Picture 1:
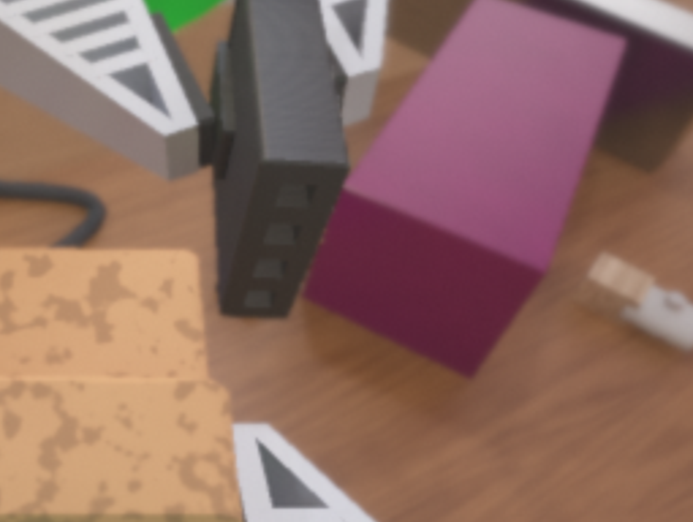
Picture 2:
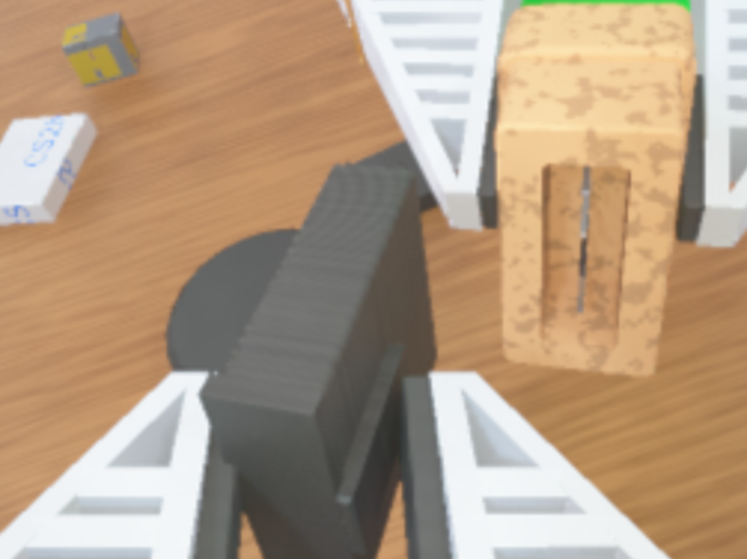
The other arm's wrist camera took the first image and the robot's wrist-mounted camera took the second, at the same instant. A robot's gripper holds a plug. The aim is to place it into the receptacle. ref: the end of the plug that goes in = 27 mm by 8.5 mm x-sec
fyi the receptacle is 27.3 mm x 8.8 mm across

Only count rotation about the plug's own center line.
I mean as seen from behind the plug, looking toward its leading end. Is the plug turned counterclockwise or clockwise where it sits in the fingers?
Counterclockwise
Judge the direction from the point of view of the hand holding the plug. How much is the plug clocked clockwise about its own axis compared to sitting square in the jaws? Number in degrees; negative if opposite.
-10
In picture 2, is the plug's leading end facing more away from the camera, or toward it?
Away
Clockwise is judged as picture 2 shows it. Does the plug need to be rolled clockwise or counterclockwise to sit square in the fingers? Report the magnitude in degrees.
Clockwise, 10 deg
